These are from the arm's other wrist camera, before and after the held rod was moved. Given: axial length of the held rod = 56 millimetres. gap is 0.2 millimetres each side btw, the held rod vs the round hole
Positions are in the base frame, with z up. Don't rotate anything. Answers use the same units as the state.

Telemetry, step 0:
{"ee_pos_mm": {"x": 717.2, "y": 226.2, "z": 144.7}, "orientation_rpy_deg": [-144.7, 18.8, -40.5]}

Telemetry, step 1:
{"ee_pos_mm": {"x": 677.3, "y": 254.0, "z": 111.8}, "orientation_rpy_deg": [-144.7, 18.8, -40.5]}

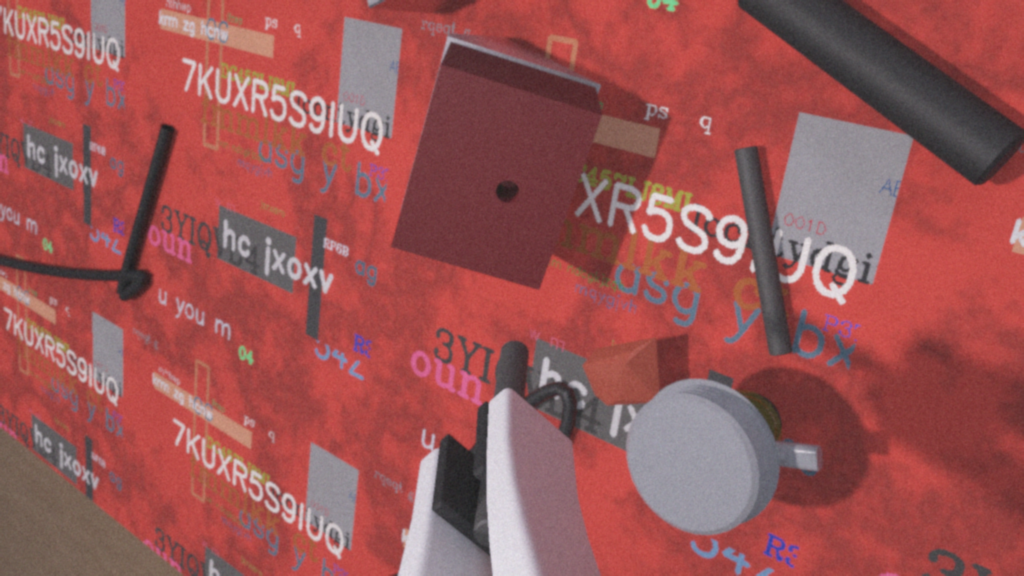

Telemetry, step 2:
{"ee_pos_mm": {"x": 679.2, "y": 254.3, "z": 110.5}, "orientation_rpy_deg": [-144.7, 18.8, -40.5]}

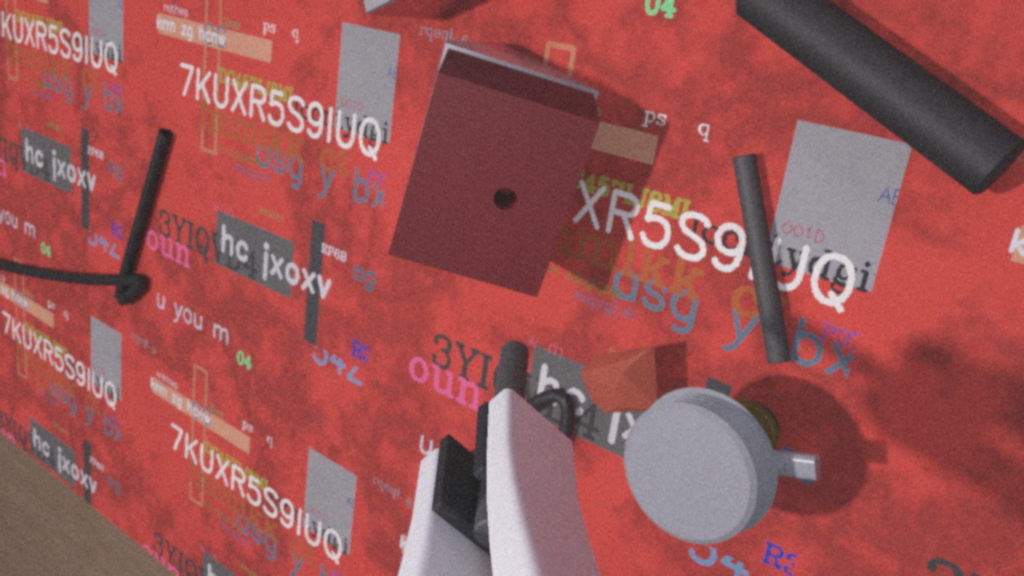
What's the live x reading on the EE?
679.2
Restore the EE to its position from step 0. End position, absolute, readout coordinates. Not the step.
{"x": 717.2, "y": 226.2, "z": 144.7}
